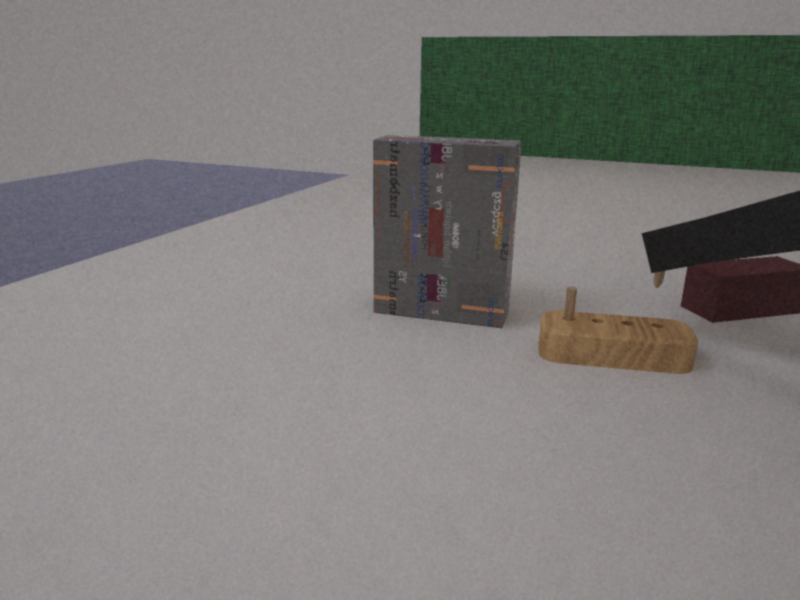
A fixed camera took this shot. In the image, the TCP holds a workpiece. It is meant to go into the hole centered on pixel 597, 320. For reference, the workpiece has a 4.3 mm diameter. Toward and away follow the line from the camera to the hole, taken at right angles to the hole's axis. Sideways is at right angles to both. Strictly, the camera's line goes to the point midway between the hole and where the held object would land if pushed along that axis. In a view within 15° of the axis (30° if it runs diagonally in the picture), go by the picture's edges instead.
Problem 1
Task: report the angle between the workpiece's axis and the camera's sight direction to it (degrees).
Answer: 80 degrees
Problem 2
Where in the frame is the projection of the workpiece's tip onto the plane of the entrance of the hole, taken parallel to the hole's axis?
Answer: (654,302)
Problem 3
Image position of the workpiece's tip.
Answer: (656,287)
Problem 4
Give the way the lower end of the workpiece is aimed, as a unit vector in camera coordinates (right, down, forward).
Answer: [-0.12, 0.96, 0.25]
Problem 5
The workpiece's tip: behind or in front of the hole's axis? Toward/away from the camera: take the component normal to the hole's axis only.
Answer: behind
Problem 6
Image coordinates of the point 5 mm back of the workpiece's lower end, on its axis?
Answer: (658,277)
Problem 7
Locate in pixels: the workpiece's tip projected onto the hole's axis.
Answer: (600,304)
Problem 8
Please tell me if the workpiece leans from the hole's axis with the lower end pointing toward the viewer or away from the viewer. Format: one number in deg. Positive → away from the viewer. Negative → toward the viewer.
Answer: -7
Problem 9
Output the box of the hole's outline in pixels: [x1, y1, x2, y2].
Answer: [591, 318, 604, 323]
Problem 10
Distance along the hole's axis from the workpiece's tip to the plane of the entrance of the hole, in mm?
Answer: 7.5 mm
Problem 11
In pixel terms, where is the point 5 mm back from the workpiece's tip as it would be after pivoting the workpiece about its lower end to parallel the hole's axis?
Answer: (658,277)
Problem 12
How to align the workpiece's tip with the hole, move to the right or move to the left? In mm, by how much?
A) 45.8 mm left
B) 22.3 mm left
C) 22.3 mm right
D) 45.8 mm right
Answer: B
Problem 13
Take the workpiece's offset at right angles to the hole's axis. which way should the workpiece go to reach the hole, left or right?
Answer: left
